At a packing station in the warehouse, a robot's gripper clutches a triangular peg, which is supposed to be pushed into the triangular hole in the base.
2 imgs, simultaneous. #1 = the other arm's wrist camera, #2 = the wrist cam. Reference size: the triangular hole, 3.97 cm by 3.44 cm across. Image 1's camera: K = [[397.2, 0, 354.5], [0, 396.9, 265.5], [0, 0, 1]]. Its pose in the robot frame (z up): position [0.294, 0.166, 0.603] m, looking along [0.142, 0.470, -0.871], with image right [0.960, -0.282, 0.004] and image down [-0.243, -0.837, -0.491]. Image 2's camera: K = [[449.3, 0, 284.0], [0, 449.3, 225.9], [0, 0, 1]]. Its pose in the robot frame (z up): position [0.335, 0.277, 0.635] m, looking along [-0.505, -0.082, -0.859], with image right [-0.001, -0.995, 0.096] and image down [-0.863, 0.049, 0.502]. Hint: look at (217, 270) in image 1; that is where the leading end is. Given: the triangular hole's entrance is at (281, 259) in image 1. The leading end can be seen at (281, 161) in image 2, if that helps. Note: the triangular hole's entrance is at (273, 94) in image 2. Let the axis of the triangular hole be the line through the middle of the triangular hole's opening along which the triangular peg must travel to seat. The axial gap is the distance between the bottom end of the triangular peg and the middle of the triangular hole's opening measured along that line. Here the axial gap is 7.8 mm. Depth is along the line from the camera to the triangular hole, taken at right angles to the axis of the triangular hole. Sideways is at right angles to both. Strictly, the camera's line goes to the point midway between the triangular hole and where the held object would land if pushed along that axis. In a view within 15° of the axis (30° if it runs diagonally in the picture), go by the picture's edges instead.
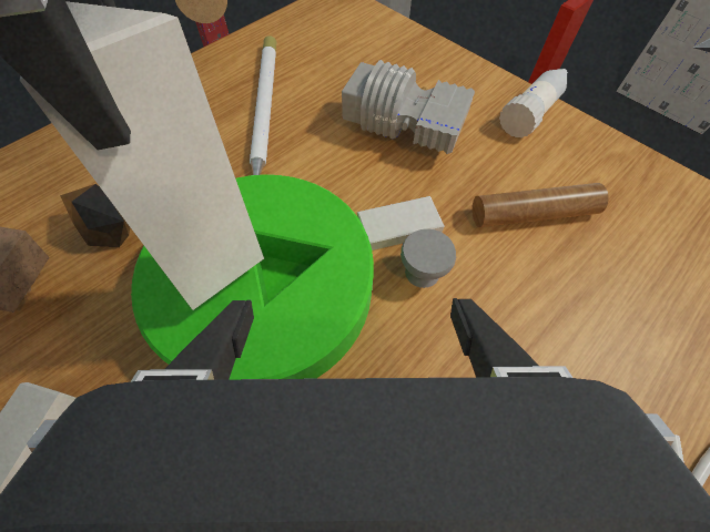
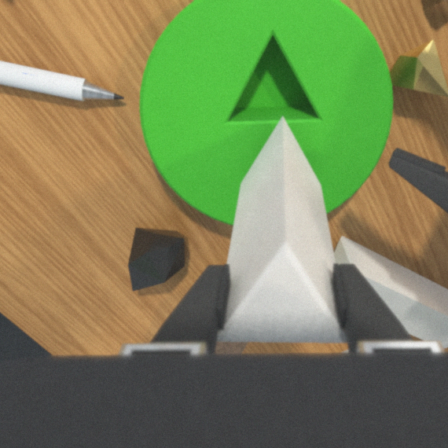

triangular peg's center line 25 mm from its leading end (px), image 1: (196, 233)
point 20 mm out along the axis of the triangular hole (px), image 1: (273, 235)
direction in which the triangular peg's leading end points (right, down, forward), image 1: [0.02, 0.56, 0.83]
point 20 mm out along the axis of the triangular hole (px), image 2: (277, 107)
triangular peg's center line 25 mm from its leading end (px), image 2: (281, 186)
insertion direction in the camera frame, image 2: [-0.10, -0.50, 0.86]
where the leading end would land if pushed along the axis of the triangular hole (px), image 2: (279, 154)
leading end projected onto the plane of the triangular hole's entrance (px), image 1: (222, 278)

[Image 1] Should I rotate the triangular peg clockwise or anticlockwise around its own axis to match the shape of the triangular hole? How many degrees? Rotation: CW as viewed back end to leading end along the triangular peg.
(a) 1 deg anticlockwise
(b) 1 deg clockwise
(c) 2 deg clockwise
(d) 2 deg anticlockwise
d

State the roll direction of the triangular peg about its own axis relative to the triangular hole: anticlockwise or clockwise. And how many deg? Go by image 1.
2 deg clockwise

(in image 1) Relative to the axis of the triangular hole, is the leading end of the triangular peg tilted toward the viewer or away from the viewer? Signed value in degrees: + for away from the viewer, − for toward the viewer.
-5

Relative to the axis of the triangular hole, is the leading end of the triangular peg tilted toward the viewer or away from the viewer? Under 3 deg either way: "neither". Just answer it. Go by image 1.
toward

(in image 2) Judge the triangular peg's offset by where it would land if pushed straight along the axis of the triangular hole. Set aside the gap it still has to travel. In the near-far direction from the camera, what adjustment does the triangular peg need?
Move it nearer the camera.

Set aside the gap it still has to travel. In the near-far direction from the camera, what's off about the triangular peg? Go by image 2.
It's too far from the camera.
